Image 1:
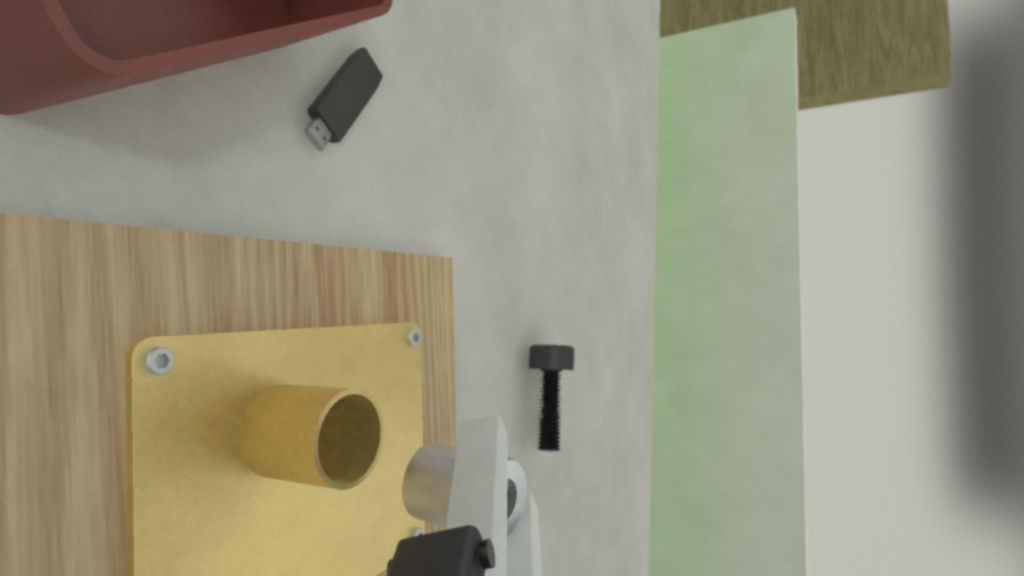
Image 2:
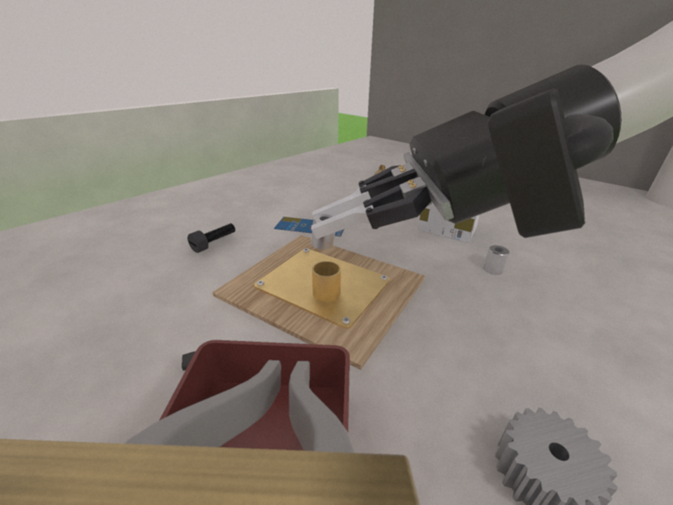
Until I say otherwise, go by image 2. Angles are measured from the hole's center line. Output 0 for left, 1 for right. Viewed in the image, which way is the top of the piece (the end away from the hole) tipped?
1

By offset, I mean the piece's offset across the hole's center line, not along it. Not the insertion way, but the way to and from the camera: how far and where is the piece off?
17 mm too far from the camera

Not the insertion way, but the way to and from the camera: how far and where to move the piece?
17 mm closer to the camera

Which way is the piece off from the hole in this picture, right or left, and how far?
Left, 4 mm

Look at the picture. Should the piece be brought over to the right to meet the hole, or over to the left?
right
